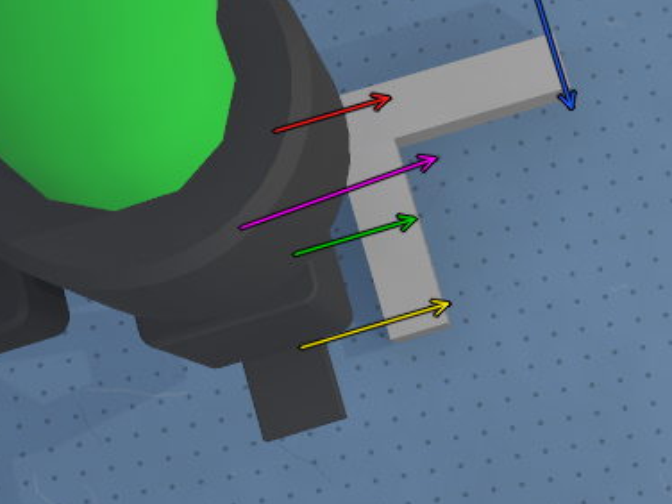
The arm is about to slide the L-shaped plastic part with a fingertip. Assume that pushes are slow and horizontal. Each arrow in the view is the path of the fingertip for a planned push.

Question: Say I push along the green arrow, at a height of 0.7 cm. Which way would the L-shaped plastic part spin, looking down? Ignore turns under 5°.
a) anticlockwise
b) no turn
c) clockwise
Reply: a
